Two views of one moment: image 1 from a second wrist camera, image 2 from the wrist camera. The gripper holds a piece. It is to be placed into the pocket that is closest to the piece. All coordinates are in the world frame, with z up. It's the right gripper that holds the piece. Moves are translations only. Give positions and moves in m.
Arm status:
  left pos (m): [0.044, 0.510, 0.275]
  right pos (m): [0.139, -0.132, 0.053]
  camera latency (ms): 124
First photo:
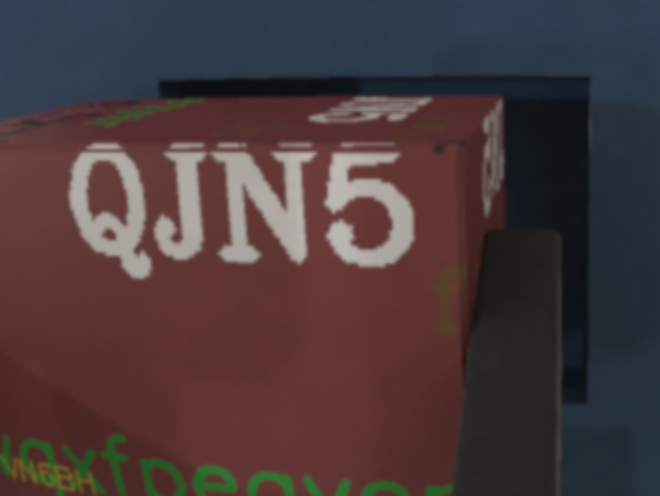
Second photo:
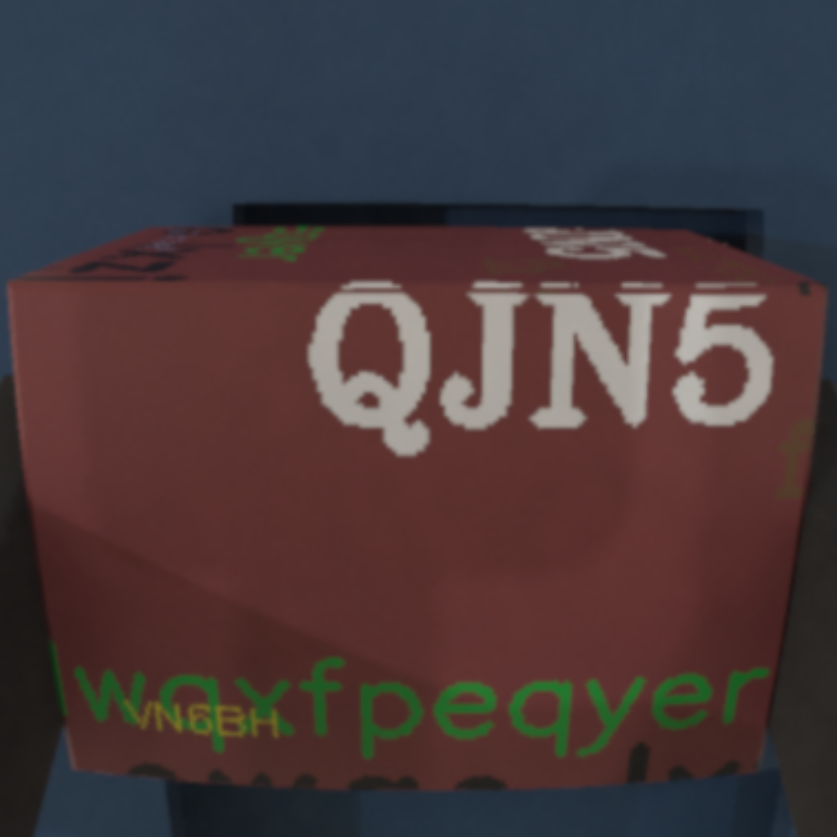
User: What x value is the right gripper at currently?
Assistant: 0.139
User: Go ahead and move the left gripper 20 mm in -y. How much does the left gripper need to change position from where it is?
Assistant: [0.000, -0.020, 0.000]
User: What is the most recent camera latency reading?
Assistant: 124 ms
